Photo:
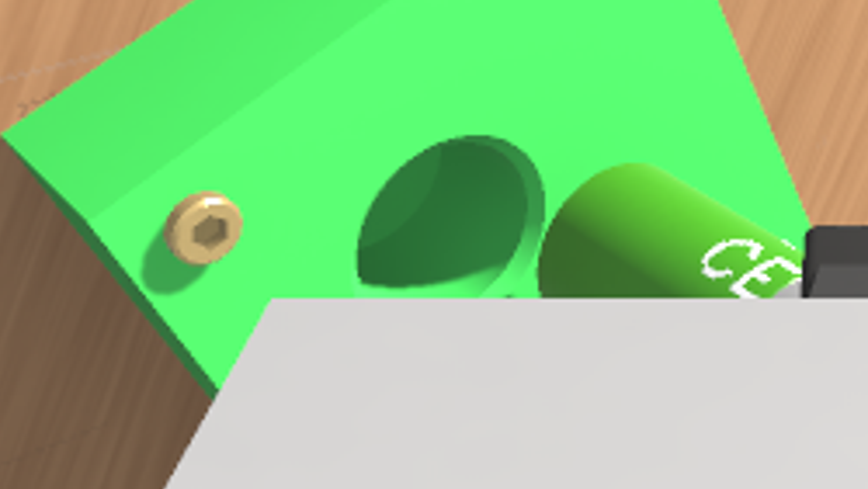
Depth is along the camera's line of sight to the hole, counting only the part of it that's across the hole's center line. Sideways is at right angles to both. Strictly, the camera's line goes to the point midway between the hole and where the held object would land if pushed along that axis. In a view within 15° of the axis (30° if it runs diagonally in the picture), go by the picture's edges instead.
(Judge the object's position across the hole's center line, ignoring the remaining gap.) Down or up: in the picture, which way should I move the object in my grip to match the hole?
down
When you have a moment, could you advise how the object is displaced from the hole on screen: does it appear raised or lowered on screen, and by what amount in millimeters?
Raised, 7 mm
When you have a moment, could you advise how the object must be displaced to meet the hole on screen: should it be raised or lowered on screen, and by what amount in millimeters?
Lowered, 7 mm
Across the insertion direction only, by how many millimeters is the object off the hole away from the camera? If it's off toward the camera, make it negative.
+8 mm
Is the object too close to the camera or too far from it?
Too far
